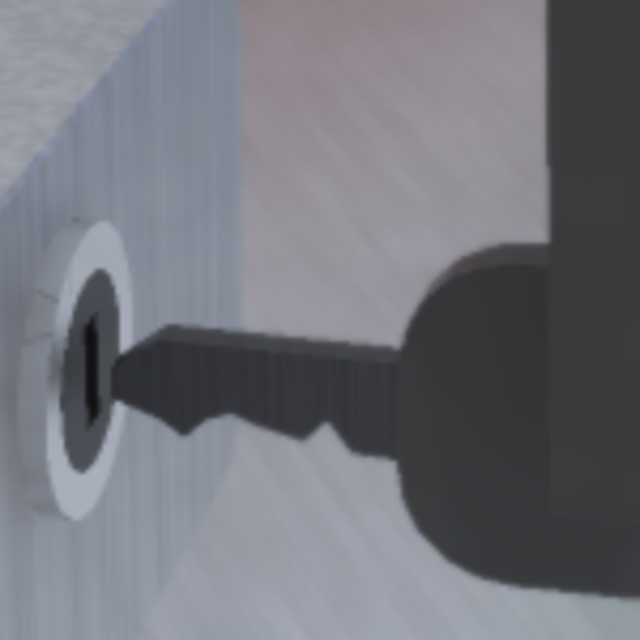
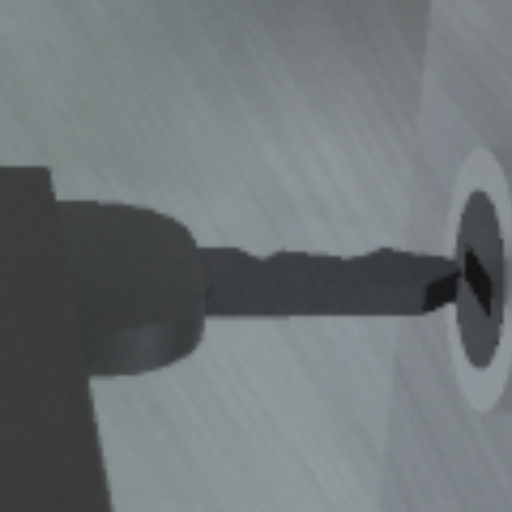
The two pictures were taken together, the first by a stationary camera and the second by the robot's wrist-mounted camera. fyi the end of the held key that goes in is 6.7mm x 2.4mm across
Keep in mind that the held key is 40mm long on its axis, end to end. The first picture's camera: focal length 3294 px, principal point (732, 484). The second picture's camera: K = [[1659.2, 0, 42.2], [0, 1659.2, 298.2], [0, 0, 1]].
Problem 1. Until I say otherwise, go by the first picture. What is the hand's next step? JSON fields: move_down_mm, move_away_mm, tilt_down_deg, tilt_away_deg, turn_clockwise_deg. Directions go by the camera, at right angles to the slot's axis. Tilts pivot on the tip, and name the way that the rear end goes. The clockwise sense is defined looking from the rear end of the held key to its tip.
{"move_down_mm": -0.1, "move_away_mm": -0.1, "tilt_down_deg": 0, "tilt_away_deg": 0, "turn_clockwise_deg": 0}
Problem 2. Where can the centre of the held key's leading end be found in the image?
(116, 376)
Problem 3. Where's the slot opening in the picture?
(91, 371)
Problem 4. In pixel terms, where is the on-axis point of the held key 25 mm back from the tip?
(513, 416)
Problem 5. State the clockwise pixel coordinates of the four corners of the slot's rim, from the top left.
(95, 310), (98, 413), (86, 431), (82, 328)
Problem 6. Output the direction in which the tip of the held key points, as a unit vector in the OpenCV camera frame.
[-0.99, -0.10, 0.08]
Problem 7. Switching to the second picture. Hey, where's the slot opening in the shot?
(478, 279)
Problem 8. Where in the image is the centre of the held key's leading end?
(455, 279)
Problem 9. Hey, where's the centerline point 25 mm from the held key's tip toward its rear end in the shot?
(102, 282)
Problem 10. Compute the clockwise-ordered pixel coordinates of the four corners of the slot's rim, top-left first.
(468, 242), (494, 283), (489, 319), (464, 276)
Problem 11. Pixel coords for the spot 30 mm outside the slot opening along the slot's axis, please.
(54, 284)
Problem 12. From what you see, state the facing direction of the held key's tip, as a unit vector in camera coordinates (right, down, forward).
[1.00, -0.01, 0.02]
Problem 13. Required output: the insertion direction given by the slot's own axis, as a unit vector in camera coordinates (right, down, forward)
[1.00, -0.01, 0.02]
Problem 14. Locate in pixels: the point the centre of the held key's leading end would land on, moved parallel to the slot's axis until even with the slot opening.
(478, 279)
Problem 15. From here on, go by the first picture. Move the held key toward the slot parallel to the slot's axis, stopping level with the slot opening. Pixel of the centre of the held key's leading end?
(91, 373)
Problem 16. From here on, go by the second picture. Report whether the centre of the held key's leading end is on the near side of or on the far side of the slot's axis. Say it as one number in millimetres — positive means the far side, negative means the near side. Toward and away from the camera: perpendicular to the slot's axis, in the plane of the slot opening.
0.1
